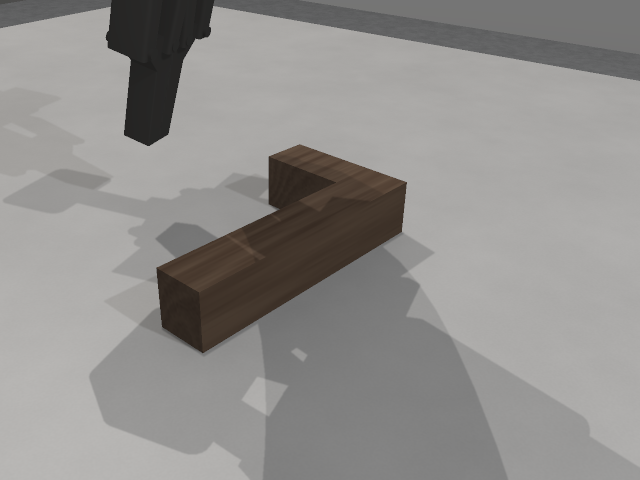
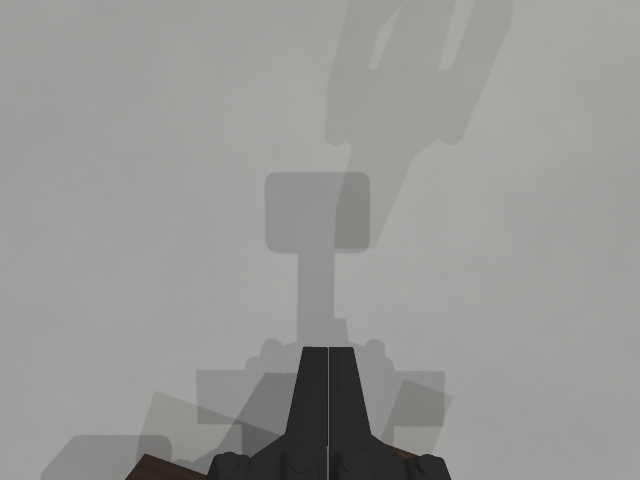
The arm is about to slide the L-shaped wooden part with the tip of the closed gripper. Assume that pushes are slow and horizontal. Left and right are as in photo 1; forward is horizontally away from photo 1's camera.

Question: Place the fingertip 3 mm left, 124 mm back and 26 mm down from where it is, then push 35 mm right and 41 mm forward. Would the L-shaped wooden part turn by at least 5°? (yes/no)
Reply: no
